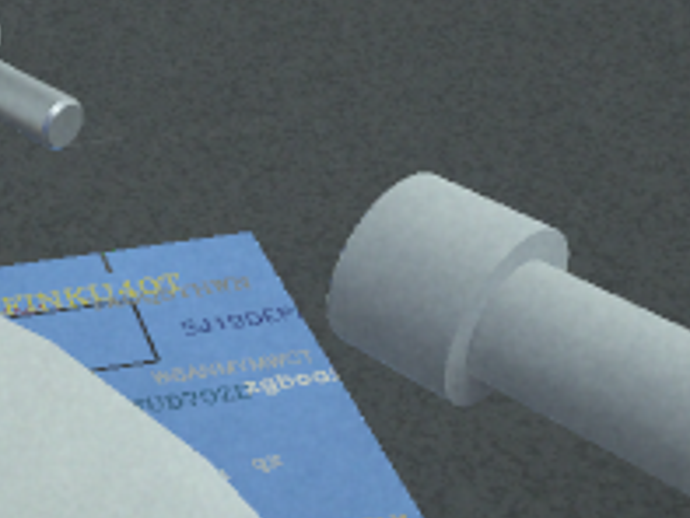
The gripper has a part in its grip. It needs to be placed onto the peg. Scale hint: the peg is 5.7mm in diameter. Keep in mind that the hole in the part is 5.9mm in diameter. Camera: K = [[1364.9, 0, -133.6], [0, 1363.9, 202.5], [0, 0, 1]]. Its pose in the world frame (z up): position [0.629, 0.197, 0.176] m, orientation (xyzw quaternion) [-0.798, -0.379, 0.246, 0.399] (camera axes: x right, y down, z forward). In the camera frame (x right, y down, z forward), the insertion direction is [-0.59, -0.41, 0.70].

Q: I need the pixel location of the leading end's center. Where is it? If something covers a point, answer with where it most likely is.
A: (386, 257)
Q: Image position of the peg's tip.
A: (65, 126)
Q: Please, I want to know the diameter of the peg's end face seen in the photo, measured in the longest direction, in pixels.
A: 46
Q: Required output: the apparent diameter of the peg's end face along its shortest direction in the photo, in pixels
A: 29
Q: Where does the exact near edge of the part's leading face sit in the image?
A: (348, 236)
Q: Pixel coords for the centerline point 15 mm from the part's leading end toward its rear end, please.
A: (535, 333)
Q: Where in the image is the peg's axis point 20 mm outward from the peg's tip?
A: (217, 207)
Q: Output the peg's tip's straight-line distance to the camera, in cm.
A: 14.0 cm
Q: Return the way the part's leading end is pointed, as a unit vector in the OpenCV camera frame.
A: [-0.59, -0.41, 0.70]
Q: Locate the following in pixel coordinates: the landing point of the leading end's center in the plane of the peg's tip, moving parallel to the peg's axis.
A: (154, 138)
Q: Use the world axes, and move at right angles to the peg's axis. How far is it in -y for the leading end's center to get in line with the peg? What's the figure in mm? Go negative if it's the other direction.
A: 13.0
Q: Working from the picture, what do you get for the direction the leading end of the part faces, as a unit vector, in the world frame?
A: [-1.00, 0.00, 0.00]
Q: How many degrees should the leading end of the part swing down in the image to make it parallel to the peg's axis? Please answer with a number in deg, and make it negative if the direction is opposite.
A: 0
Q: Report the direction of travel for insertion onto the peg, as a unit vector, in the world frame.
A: [-1.00, 0.00, 0.00]
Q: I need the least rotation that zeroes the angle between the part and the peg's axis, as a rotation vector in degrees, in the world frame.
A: [0, 0, 0]
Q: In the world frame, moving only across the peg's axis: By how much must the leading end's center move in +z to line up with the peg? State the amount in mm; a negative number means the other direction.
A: 7.2
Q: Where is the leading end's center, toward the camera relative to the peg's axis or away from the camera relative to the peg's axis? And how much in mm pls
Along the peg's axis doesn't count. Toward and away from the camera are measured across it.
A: 14.6 mm away
